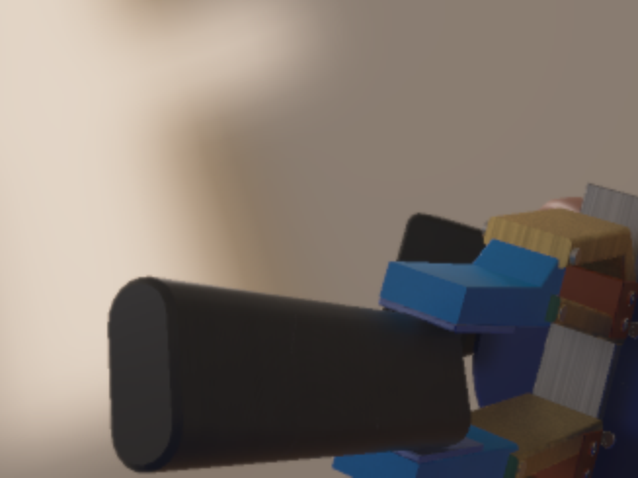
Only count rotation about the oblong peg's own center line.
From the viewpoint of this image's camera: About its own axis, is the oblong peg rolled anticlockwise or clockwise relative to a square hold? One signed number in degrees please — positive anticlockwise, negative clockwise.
27

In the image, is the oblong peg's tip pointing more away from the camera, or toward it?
Toward
